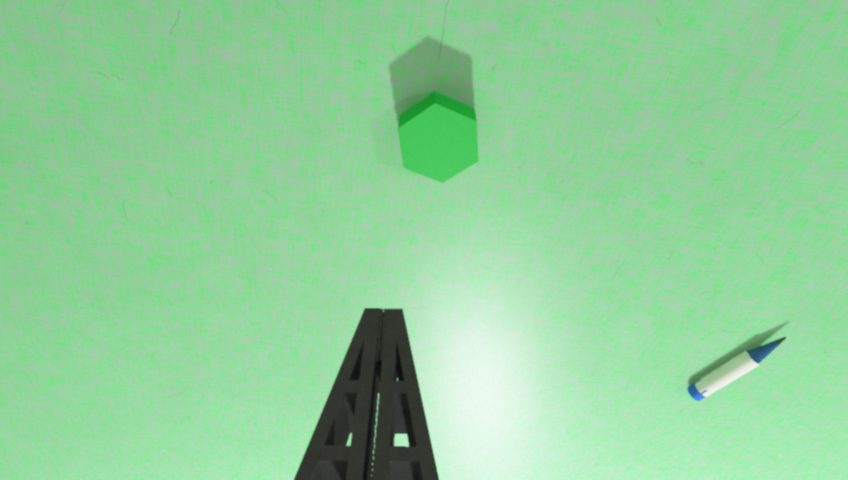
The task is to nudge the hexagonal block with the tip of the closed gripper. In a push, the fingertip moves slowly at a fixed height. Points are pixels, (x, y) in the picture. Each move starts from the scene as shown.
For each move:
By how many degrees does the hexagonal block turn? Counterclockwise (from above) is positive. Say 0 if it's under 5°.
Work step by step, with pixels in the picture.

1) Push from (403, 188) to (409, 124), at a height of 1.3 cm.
Center of mass: (438, 138)
Looking along the push, its line passes 2.0 cm left of the center of mass.
Pushing on the left turns it clockwise.
Answer: -49

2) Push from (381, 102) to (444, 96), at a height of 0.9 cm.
Center of mass: (438, 138)
Looking along the push, its line passes 2.8 cm left of the center of mass.
Pushing on the left turns it clockwise.
Answer: -23

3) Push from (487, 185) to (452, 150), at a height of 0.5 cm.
Center of mass: (438, 138)
Looking along the push, its line passes 0.1 cm left of the center of mass.
That leaves almost no lever to turn it.
Answer: 0

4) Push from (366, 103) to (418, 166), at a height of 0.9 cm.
Center of mass: (438, 138)
Looking along the push, its line passes 2.3 cm right of the center of mass.
Pushing on the right turns it counterclockwise.
Answer: 39

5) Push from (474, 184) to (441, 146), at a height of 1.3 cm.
Center of mass: (438, 138)
Looking along the push, its line passes 0.1 cm left of the center of mass.
That leaves almost no lever to turn it.
Answer: 0

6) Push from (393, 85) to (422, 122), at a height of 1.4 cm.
Center of mass: (438, 138)
Looking along the push, its line passes 0.1 cm right of the center of mass.
That leaves almost no lever to turn it.
Answer: 0
